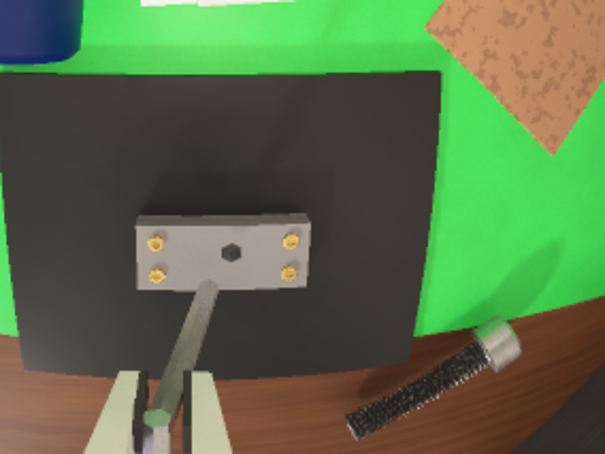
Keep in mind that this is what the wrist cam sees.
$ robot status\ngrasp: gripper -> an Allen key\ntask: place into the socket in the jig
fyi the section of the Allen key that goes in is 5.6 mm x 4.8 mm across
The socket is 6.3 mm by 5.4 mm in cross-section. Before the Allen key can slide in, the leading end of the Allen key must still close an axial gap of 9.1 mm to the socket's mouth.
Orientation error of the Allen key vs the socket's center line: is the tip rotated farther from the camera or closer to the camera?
Farther
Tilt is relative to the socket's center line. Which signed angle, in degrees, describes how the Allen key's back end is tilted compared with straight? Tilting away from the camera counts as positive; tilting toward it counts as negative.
-2°
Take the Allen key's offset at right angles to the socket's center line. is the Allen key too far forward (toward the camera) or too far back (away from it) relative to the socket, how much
too far back, 5.3 mm
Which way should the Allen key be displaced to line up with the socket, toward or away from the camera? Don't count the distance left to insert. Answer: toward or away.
toward
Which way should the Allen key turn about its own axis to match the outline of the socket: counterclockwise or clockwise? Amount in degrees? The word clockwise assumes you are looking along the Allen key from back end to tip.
Unclear from this view: probably between 10° clockwise and 19° counterclockwise. A closer look or another angle would help.
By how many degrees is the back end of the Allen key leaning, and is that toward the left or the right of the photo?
11°, toward the left.
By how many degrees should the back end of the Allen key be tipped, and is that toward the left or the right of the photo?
11°, toward the right.
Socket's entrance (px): (231, 252)
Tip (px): (209, 287)
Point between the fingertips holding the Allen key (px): (166, 383)
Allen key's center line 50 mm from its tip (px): (166, 406)
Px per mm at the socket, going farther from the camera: 3.1
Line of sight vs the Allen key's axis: 30°
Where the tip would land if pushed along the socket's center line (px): (208, 272)
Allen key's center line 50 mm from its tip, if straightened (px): (216, 410)
